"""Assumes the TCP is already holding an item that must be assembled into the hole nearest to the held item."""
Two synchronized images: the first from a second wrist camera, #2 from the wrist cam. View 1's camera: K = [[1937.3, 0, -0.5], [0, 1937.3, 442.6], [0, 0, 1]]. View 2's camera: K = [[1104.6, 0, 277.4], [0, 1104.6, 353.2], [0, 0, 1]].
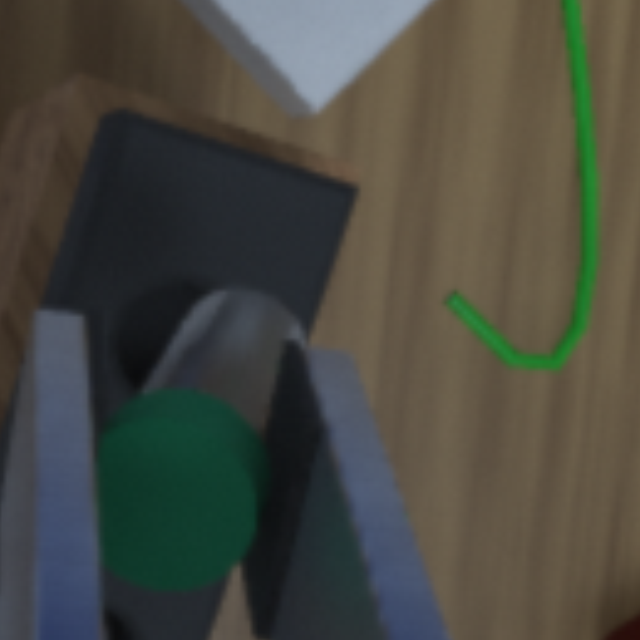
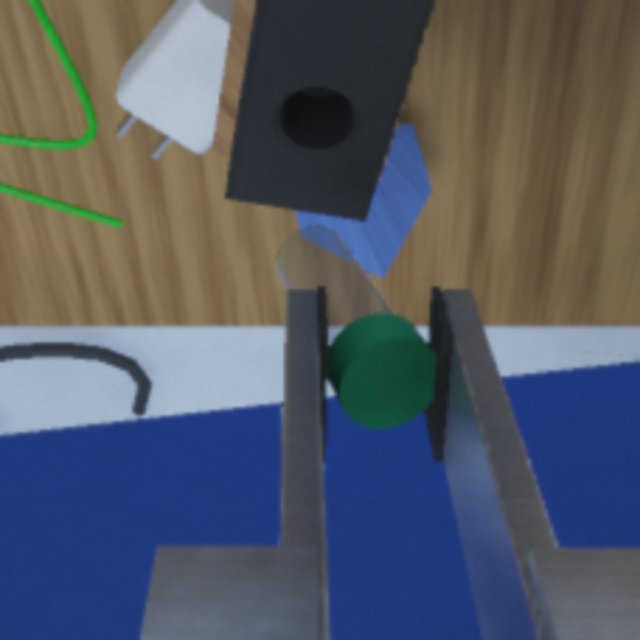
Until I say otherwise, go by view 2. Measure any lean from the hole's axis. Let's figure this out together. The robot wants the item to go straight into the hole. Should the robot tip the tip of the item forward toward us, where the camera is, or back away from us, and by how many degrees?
Forward toward us, 18 degrees.

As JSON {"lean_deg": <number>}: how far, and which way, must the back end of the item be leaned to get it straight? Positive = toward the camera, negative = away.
{"lean_deg": -18}

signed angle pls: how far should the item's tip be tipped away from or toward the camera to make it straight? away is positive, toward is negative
-18°

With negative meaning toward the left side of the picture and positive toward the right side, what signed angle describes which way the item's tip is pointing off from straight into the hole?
-17°

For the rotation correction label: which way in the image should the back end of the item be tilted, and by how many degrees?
Left, 17°

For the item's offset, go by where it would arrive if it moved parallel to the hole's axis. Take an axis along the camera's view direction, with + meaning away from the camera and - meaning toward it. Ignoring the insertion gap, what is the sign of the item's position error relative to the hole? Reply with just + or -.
+
